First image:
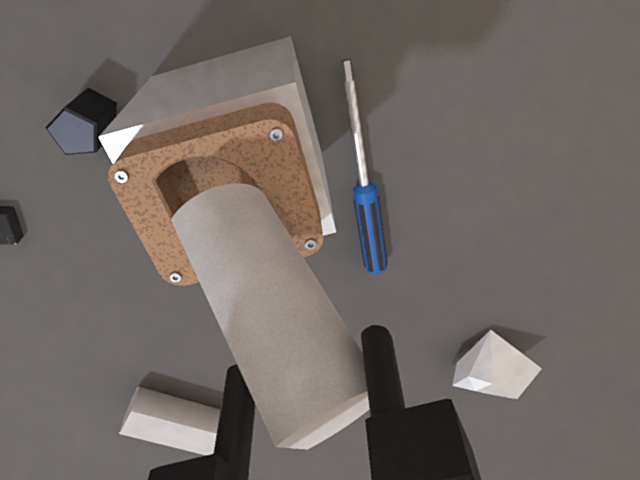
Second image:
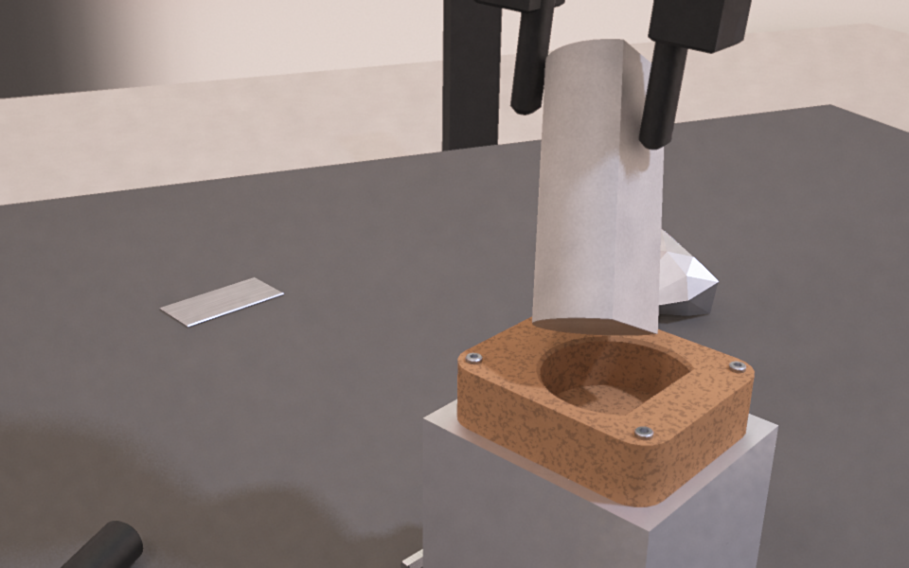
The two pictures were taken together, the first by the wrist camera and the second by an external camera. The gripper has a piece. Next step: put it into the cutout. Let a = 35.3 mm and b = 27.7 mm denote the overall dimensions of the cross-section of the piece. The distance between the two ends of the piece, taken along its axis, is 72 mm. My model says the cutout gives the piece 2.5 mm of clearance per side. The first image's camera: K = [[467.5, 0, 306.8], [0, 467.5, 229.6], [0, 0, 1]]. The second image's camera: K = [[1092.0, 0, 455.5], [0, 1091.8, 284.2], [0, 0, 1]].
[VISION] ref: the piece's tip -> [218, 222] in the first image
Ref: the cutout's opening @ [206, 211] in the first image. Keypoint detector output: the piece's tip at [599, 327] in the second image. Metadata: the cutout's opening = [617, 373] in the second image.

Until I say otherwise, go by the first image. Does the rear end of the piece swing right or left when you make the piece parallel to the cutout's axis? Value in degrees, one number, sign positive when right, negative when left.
-31.1

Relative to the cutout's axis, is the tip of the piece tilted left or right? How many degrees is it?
Left, 31.1°

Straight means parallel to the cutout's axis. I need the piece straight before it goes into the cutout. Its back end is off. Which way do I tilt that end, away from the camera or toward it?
Toward the camera.

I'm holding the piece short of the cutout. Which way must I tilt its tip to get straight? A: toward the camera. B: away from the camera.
B

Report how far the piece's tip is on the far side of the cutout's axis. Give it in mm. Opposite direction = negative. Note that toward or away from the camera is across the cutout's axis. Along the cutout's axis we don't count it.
-3.7

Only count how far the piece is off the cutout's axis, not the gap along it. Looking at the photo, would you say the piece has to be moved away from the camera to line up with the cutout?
Yes

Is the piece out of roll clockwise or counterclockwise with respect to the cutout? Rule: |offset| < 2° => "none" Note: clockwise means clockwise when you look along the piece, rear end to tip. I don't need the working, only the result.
Counterclockwise

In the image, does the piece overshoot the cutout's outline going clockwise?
No.

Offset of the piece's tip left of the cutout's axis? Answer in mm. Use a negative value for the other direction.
-4.8
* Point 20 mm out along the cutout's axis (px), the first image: [198, 243]
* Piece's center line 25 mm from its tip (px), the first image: [250, 282]
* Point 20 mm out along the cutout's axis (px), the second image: [623, 304]
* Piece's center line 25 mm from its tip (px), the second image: [603, 233]
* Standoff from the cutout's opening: 11.6 mm
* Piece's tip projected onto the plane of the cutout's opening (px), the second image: [597, 366]
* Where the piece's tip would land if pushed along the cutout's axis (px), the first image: [222, 205]

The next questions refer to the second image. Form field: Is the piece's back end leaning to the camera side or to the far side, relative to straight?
The back end leans 33.6° to the far side.
